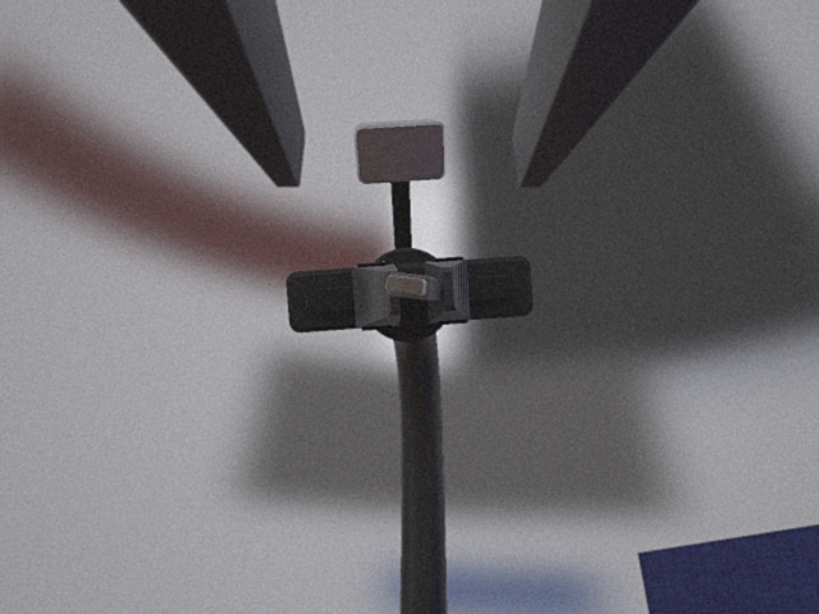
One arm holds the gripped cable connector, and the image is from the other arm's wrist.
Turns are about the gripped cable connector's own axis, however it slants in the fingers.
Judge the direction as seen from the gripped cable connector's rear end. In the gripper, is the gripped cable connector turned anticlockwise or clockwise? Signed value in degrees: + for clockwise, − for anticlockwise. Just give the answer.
-12
